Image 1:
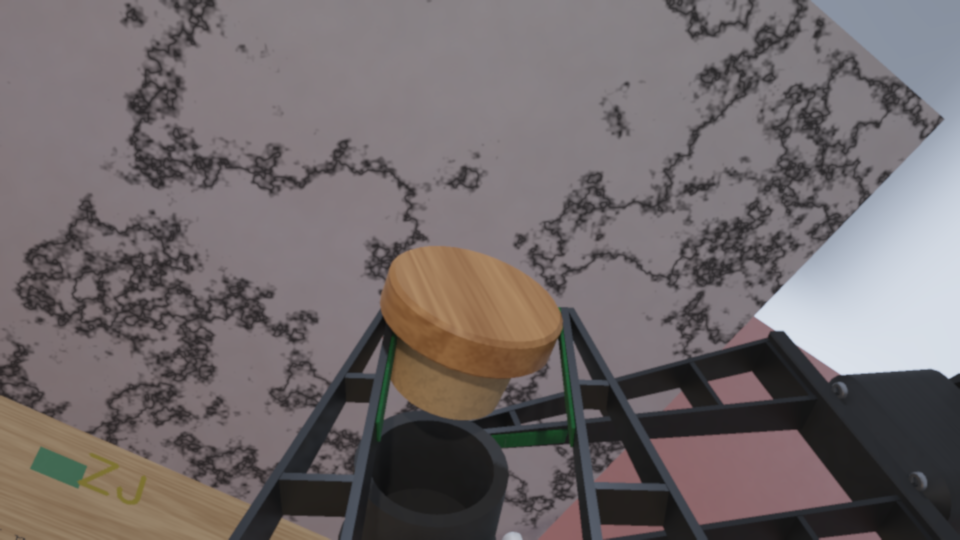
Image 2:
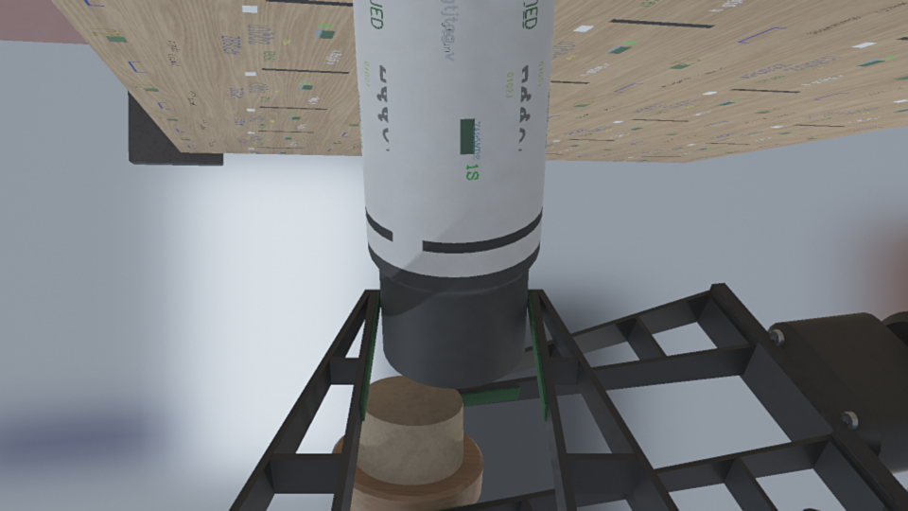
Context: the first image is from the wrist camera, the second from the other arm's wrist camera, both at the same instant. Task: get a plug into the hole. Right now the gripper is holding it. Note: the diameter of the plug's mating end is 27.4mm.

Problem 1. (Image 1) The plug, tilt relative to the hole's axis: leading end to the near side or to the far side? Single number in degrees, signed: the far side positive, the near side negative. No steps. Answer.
-8.0
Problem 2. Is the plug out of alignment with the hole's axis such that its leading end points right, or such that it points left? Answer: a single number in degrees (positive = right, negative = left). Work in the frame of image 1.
-9.6
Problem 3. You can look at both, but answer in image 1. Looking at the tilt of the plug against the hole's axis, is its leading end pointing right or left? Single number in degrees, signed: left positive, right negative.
9.6
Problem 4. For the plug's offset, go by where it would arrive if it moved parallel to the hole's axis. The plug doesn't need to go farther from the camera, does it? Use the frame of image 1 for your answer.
No, it doesn't.
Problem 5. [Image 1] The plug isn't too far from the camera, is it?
Yes, it is.
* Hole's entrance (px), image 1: (432, 464)
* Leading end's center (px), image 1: (444, 382)
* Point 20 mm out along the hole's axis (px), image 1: (443, 398)
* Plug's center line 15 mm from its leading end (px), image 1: (465, 327)
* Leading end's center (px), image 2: (411, 399)
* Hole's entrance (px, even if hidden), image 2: (453, 343)
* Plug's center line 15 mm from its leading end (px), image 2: (408, 452)
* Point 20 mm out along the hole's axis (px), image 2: (453, 406)
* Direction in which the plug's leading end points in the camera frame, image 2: [0.07, -0.94, -0.33]
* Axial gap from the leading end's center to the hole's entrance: 14.4 mm
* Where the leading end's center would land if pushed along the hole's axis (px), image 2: (409, 352)
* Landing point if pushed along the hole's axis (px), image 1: (436, 429)
